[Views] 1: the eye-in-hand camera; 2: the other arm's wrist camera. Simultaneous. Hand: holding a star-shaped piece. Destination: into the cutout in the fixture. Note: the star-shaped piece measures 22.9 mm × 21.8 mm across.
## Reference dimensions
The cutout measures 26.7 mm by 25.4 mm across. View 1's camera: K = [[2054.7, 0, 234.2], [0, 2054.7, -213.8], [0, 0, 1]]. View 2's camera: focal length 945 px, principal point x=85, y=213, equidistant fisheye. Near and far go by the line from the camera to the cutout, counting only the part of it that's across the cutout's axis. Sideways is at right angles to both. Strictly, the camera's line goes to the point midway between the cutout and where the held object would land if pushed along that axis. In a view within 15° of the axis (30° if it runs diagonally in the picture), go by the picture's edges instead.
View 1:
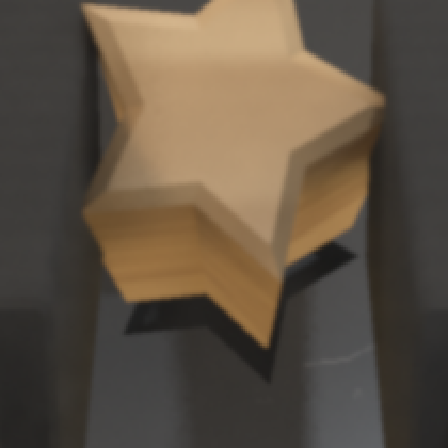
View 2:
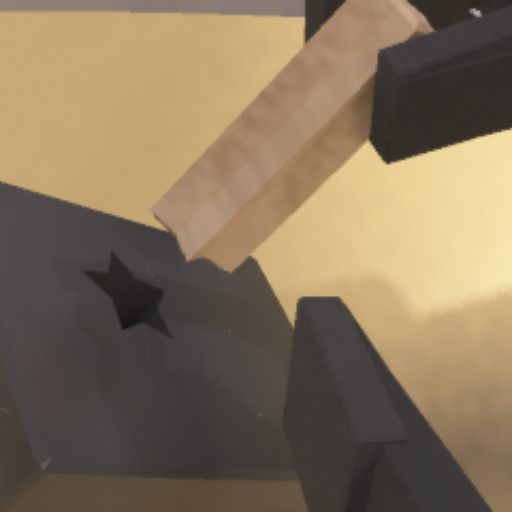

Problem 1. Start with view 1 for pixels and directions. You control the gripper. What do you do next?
It's lined up and straight, so guide it straight in.
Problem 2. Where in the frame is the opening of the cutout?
x=229, y=256
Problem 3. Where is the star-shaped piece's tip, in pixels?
x=228, y=228
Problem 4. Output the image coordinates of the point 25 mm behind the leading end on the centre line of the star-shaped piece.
x=227, y=193
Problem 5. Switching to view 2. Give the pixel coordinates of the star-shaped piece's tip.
x=189, y=237
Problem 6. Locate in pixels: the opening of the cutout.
x=131, y=295
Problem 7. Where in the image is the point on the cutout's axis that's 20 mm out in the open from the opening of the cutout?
x=187, y=239
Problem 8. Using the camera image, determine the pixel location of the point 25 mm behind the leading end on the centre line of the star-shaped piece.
x=265, y=159
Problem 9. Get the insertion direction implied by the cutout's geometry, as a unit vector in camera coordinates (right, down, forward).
[-0.59, 0.65, 0.47]
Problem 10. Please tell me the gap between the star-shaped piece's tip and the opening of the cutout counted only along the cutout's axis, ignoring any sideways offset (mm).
20.9
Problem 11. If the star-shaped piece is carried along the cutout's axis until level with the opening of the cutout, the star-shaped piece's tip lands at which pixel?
x=130, y=295
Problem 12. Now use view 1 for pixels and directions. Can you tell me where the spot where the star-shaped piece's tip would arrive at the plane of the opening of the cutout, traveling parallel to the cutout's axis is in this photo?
x=228, y=251
